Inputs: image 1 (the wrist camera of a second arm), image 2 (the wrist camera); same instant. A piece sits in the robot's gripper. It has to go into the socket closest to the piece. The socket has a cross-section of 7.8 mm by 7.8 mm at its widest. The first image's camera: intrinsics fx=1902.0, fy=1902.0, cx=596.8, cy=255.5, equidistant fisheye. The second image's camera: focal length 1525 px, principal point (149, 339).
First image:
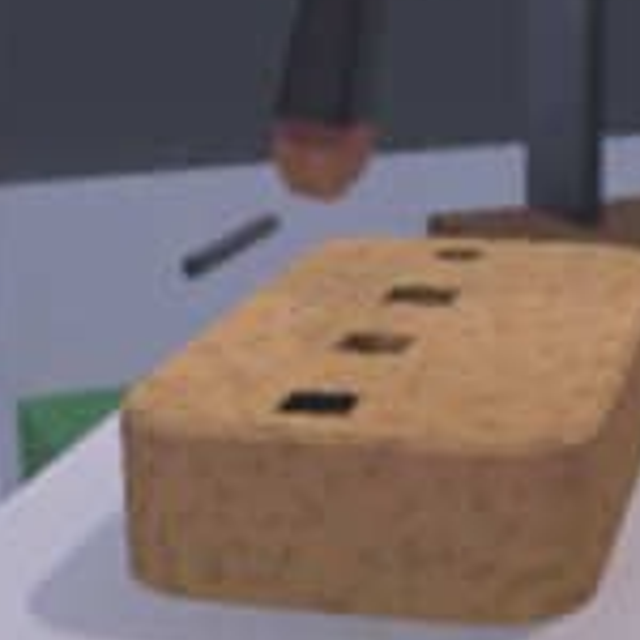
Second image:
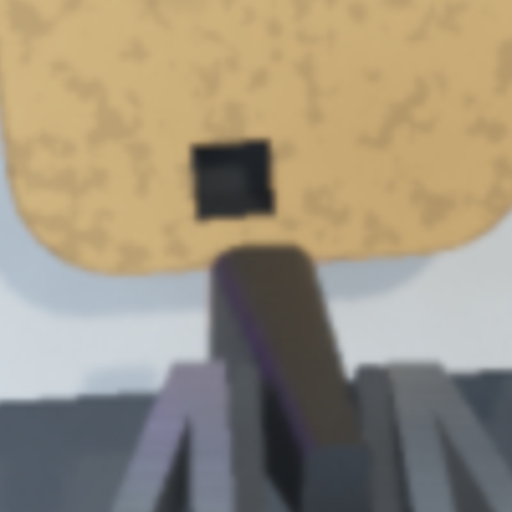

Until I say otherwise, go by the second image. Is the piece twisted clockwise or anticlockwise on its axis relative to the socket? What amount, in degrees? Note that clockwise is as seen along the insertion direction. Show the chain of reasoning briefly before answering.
Across its tip, its midline runs from (220, 289) to (271, 288)
Matched to the socket, that would run from (220, 292) to (271, 286)
So it's rolled about 5° clockwise
Final answer: 5° clockwise
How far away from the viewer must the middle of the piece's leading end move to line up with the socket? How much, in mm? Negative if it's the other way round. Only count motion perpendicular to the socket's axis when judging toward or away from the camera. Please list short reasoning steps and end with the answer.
The second image: tip at (246, 289), socket at (232, 180)
The first image: tip at (317, 194), socket at (319, 403)
Let g be the gap along the axis, d the offset away from the second image's camera, and s the offset to the right in the second image
s ≈ 1.2 mm
In the second image it looks 9.2 mm out along the axis: 0.3 g + 0.95 d - 0.01 s = 9.2
In the first image it looks 21.0 mm out along the axis: 0.95 g - 0.28 d - 0.11 s = 21.0
Solving: g = 23.0 mm, d = 2.4 mm
Final answer: -2.4
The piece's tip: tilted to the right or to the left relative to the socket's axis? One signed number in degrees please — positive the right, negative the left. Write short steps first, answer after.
Tip at (246, 289)
30 mm back along its center line: (312, 439)
If it were straight, that would be at (247, 454)
The difference has a component of 64.3 px to the right
At about 15.01 px/mm, that's 64.3 / 15.01 = 4.3 mm
Its rear end leans asin(4.3 / 30) = 8° that way, so its tip points to the left
Final answer: -8
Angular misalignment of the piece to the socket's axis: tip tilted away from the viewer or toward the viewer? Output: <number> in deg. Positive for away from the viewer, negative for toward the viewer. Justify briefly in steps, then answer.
If it were straight, the piece would be seen about 22° from end-on
It's seen about 21° from end-on
Its rear end leans 22 - 21 = 1° toward the viewer, so its tip points away from the viewer
Final answer: 1
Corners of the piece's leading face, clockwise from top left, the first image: (289, 193), (305, 187), (345, 195), (329, 202)
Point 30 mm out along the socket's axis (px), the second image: (231, 294)
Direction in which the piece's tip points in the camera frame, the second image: [-0.09, -0.36, 0.93]
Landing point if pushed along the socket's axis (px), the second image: (245, 203)
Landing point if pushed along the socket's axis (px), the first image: (321, 410)
